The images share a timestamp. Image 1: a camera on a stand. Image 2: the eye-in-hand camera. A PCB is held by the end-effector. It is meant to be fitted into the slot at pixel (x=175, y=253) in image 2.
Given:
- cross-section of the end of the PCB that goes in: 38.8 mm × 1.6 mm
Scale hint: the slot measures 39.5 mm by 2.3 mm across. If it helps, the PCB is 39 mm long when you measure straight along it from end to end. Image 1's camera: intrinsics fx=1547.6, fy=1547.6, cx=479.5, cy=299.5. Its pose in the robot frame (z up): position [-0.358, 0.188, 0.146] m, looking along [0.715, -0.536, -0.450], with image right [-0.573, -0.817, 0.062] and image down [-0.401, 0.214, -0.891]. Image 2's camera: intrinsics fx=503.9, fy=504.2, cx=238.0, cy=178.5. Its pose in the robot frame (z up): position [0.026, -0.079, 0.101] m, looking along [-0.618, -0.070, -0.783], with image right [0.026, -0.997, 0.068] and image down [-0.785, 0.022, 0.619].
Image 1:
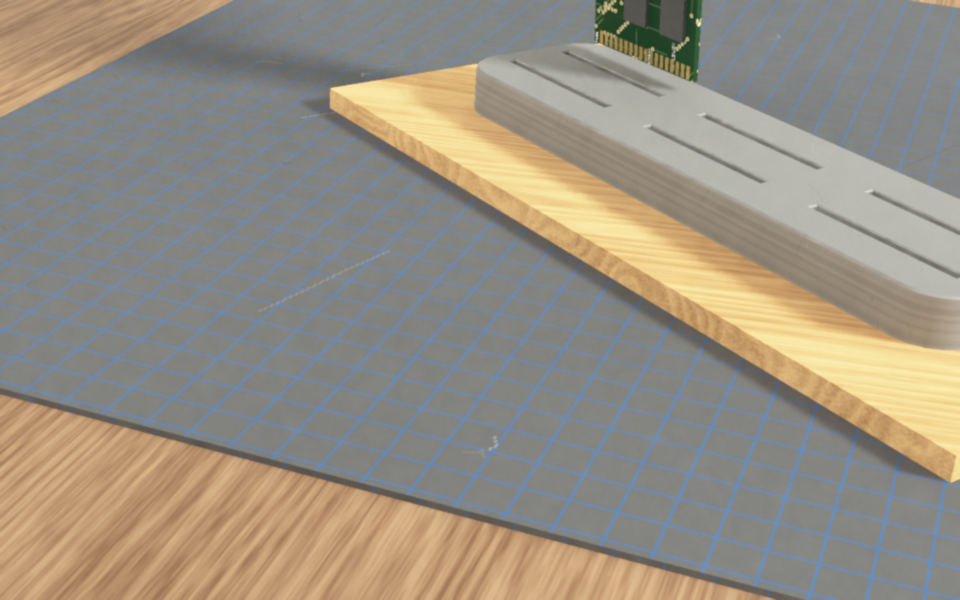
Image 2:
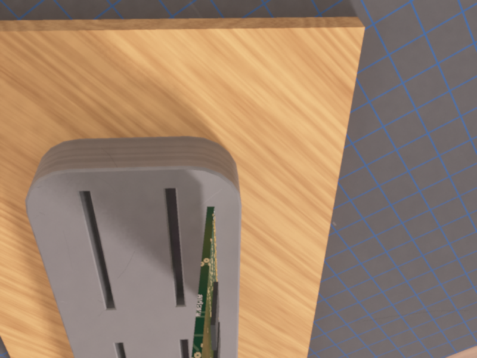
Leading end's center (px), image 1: [644, 61]
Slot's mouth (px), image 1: [611, 72]
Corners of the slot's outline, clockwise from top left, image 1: [562, 52], [568, 50], [665, 95], [658, 96]
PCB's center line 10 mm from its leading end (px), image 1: [645, 25]
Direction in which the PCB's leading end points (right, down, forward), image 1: [0.01, 0.87, 0.49]
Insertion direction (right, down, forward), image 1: [-0.06, 0.89, 0.45]
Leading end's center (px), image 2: [213, 267]
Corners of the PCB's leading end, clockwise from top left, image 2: [207, 206], [214, 206], [218, 318], [212, 318]
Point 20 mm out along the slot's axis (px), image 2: [173, 325]
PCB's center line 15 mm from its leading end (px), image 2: [209, 320]
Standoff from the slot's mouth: 3 mm
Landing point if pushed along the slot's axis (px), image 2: [213, 259]
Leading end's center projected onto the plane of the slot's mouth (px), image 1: [643, 71]
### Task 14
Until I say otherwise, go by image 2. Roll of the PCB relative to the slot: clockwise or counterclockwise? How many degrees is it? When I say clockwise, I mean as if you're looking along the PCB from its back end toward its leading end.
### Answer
Counterclockwise, 1°
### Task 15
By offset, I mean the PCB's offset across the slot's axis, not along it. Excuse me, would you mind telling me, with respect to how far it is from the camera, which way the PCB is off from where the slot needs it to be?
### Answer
Too far from the camera
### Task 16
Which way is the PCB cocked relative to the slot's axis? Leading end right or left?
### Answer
Right
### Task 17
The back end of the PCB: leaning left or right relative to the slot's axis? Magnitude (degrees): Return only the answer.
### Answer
Left, 5°
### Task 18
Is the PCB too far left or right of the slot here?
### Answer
right
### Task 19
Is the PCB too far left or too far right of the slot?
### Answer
right
